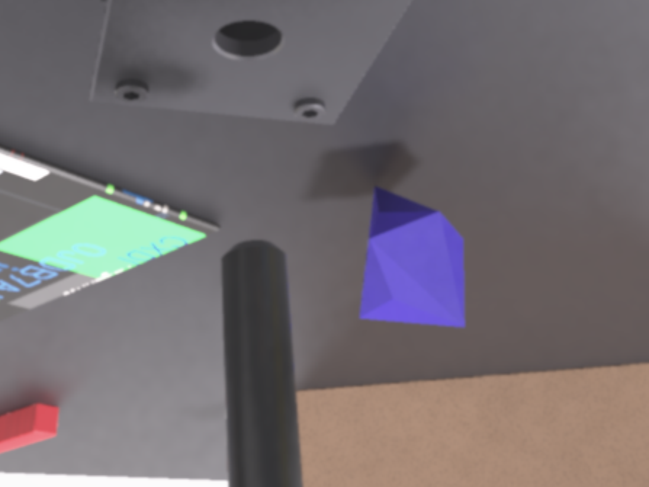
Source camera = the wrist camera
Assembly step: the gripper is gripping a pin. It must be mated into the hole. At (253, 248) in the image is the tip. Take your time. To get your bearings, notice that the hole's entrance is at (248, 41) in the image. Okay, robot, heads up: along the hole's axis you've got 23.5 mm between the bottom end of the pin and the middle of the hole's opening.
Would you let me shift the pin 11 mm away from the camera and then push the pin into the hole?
Not yet. That move goes the wrong way. Tilt the pin's rear end 2° left, pivoting on its tip. Move the pin 11 mm towards the camera. Then guide it straight in.
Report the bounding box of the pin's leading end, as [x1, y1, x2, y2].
[231, 239, 275, 256]
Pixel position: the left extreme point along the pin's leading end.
(231, 249)
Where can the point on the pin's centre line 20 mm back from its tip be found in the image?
(262, 425)
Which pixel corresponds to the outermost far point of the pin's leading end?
(253, 256)
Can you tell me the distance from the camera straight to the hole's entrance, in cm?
11.9 cm
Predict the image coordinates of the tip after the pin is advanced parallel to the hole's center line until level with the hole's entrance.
(251, 83)
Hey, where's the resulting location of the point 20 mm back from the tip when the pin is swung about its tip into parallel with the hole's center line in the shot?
(255, 425)
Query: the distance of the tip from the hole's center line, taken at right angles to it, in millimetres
11 mm
